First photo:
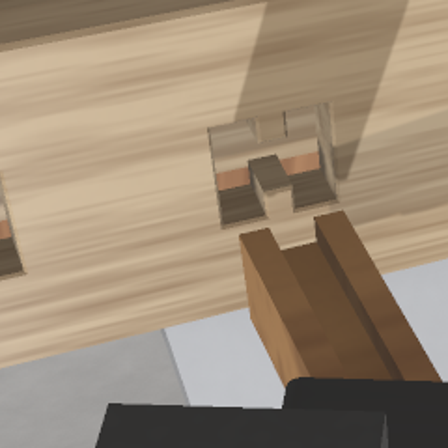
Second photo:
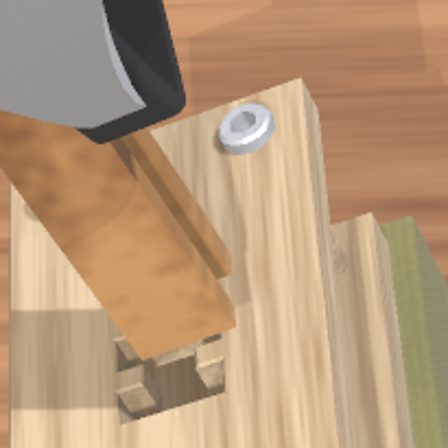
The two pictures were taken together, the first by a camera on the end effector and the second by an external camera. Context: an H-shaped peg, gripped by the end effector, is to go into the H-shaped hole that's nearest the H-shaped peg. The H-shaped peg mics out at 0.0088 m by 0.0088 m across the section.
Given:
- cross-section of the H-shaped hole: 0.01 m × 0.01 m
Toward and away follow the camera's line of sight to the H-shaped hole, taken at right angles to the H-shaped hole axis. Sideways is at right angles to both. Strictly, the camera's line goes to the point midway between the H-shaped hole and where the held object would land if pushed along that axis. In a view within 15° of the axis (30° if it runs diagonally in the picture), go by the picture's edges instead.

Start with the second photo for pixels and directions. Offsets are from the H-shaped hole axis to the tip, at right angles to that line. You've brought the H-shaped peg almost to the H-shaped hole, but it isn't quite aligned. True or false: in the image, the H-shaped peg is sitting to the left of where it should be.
False

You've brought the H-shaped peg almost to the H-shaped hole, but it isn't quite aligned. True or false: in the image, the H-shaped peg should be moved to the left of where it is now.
True

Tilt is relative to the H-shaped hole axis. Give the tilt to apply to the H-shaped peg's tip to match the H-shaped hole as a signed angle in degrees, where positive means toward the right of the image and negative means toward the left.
-2°

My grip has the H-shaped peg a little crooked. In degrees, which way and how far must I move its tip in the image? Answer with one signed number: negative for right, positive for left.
2°

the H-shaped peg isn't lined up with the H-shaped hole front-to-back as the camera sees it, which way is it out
forward, toward the camera
